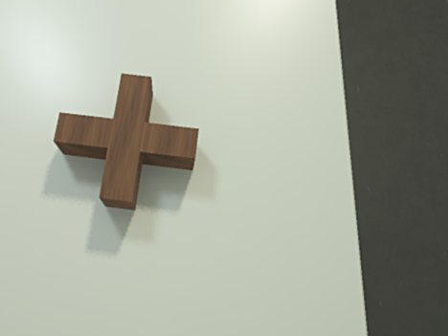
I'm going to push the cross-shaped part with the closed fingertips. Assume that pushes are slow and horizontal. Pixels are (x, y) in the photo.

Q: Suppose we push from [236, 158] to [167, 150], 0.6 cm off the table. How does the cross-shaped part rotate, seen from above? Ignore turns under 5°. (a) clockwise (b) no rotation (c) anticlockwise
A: b
